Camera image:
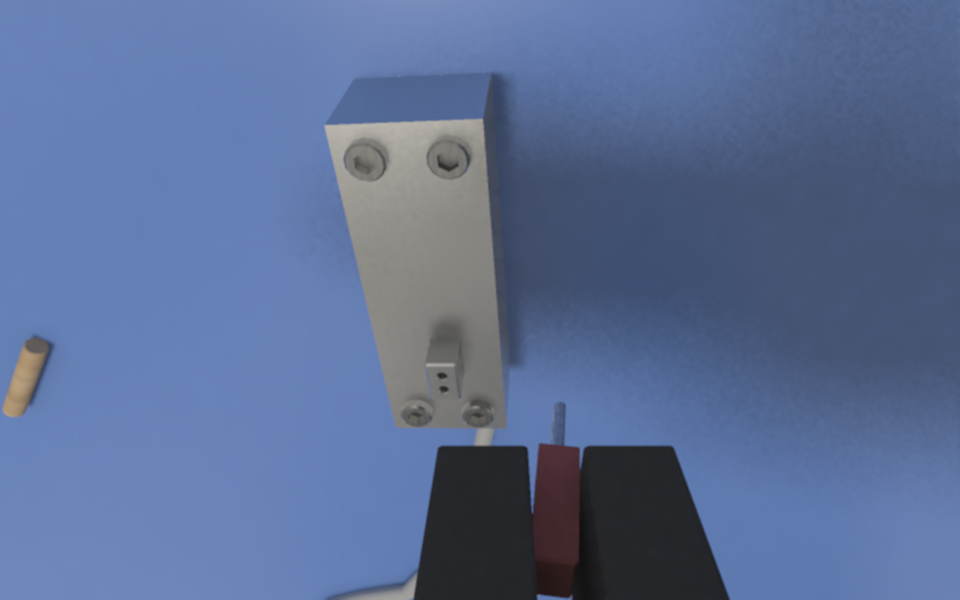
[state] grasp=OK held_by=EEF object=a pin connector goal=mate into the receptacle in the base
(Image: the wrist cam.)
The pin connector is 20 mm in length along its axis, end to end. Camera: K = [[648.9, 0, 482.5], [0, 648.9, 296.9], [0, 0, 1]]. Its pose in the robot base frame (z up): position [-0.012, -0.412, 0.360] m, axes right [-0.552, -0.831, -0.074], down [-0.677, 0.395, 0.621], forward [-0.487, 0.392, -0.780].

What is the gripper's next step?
Tilt the pin connector's rear end 3 degrees to the right and 4 degrees toward the viewer, pivoting on its leading end. Roll it 5 degrees anticlockwise, as seen from its rear end. Shift the pin connector 17 mm to the left and 27 mm away from the viewer. Then push it straight in.
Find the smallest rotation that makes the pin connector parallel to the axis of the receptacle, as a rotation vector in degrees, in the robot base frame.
[4, 2, 0]
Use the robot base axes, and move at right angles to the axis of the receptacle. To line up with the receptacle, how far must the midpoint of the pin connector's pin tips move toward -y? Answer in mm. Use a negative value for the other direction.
-30
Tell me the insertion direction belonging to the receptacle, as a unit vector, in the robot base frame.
[0.00, 0.00, -1.00]
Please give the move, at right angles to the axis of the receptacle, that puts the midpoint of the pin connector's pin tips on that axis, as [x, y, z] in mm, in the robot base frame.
[-11.7, 30.3, 0.0]
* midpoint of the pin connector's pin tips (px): (558, 414)
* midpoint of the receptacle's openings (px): (442, 383)
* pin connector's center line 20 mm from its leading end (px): (551, 577)
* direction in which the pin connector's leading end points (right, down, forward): [0.12, -0.67, 0.73]
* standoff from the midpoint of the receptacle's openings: 29 mm
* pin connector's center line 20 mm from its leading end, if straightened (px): (562, 571)
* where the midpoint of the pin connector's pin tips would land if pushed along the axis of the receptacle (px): (555, 271)
